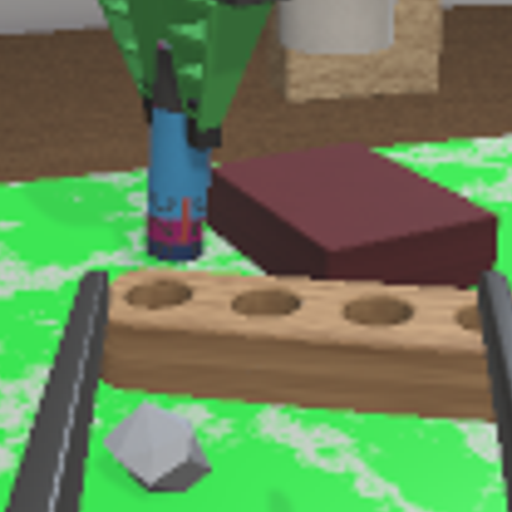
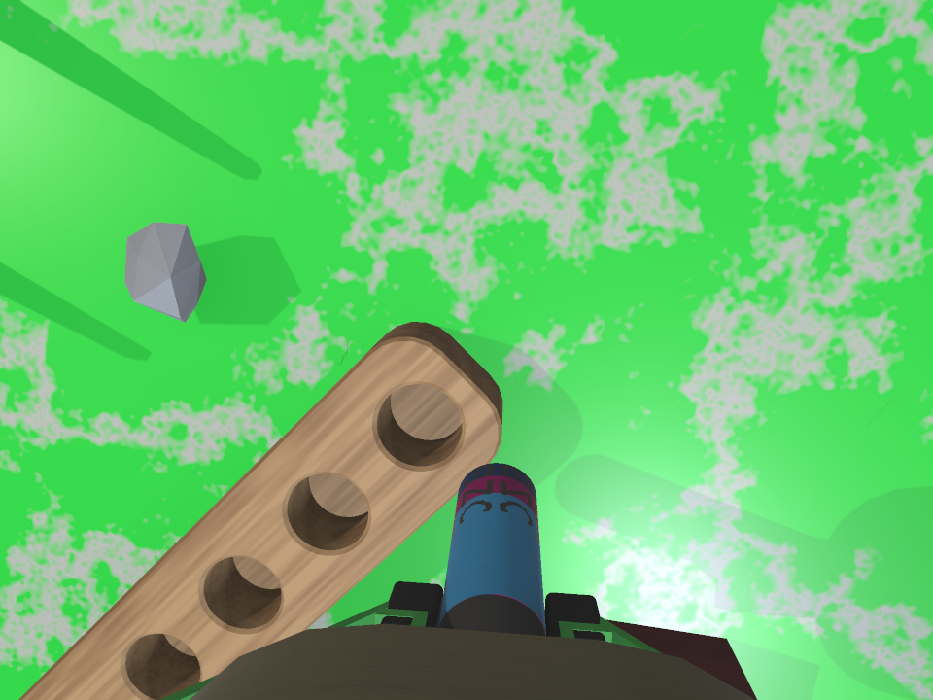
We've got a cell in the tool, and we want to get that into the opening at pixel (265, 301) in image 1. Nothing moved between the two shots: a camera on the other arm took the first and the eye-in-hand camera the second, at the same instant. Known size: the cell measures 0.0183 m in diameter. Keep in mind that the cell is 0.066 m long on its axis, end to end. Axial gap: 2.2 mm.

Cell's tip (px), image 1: (173, 253)
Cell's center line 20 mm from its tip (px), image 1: (177, 191)
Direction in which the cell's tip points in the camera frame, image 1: [-0.09, 0.95, 0.29]
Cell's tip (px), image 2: (497, 497)
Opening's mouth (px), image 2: (326, 514)
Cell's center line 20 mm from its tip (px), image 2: (495, 548)
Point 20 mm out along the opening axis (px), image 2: (301, 555)
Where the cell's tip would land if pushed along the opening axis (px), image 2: (497, 493)
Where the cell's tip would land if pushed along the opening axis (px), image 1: (174, 259)
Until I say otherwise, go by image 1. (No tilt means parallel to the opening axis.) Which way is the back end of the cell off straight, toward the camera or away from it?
Away from the camera, by 3.5°.
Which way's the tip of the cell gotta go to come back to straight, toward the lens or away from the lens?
Away
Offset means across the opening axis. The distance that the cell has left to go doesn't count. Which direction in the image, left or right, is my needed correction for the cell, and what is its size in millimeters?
Right, 27 mm
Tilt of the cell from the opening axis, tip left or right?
Left
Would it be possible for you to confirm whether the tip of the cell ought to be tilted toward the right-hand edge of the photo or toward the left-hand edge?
It ought to be tilted toward the right-hand edge.
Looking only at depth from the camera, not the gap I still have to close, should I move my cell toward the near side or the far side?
Toward the near side.
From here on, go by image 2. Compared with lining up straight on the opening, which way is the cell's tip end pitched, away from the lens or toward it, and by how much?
Toward the lens, 6.1°
